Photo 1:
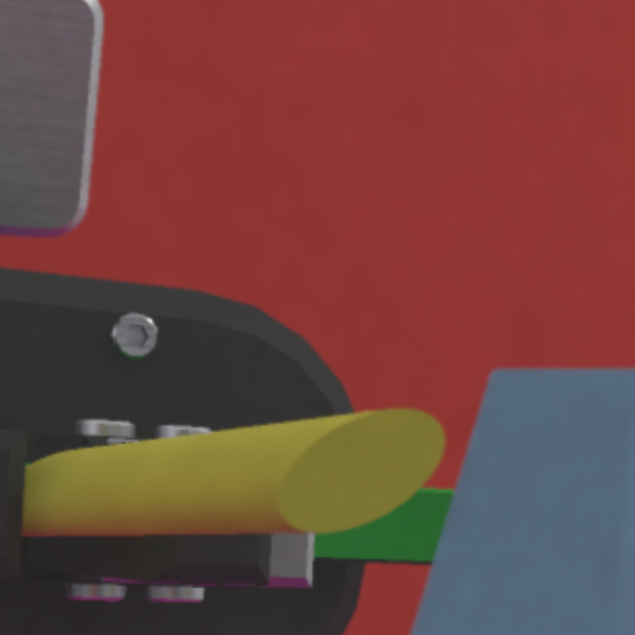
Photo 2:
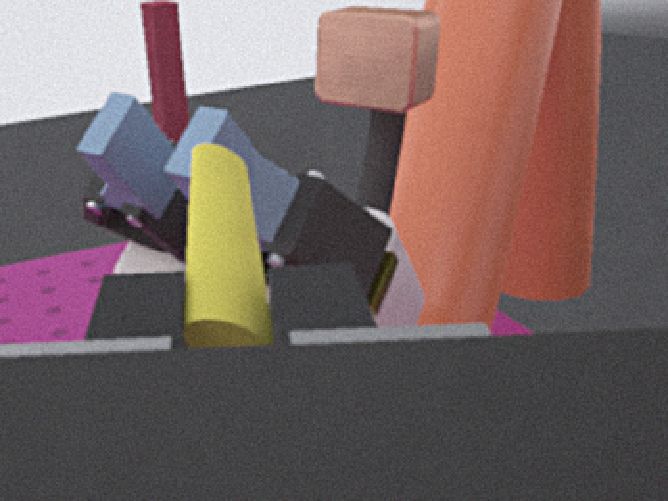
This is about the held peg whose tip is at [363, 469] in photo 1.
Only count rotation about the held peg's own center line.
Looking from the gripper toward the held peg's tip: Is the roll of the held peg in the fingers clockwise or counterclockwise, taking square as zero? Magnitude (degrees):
30.0° clockwise

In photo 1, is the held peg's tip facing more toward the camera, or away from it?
toward
